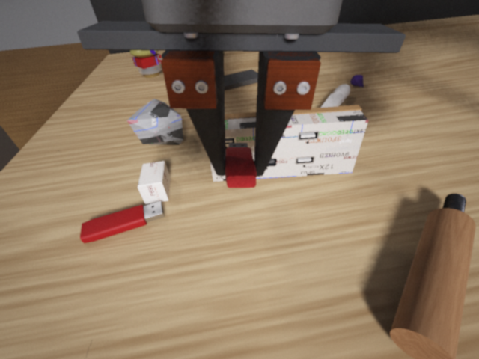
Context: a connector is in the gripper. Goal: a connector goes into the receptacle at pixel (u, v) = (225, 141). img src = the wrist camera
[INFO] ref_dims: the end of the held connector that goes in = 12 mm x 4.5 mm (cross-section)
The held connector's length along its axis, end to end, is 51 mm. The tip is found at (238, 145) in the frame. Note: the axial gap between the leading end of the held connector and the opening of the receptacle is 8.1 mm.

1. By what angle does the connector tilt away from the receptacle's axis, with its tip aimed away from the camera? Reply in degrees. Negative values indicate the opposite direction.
14
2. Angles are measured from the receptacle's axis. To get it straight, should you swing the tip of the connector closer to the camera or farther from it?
closer
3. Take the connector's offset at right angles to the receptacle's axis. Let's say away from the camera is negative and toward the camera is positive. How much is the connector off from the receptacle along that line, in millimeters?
+1.7 mm
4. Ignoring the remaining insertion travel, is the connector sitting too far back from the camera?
No.
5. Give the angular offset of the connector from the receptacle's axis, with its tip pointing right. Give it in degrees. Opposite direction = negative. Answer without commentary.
0
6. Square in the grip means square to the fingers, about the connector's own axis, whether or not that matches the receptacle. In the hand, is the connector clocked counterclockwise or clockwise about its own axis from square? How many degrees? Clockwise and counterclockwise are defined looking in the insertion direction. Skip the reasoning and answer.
0°
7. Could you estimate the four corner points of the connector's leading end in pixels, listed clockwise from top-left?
(228, 142), (247, 142), (247, 149), (228, 149)
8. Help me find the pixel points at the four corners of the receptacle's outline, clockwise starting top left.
(215, 138), (234, 137), (234, 143), (216, 145)
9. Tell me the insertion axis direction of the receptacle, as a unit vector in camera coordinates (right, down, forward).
[-0.03, -0.66, 0.75]
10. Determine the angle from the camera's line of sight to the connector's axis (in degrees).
19°
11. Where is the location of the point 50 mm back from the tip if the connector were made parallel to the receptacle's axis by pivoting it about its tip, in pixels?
(240, 201)
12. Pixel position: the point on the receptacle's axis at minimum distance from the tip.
(225, 148)
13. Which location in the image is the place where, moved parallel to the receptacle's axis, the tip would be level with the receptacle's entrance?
(237, 139)
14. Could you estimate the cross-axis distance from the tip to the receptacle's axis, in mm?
8.6 mm
